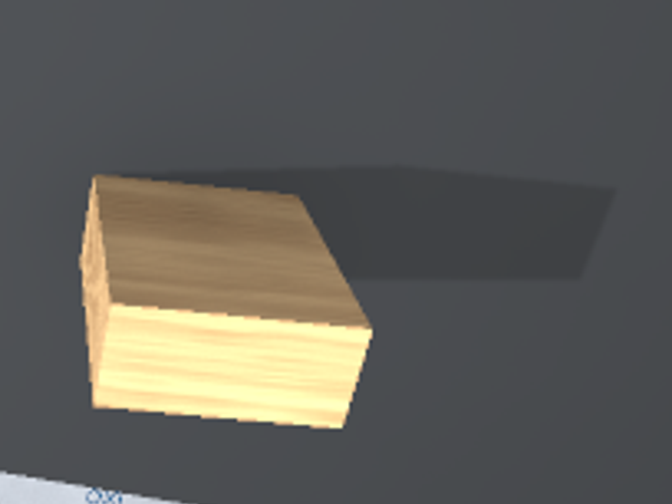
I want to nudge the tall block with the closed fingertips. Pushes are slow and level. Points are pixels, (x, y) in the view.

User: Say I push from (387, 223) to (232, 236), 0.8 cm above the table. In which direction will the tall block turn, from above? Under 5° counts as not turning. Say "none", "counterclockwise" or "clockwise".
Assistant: none
